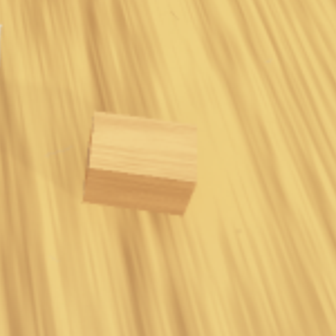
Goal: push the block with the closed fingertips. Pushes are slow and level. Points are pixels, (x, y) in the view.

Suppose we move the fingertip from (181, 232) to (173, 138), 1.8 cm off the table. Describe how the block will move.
It slides, and turns counterclockwise by about 60° (seen from above).
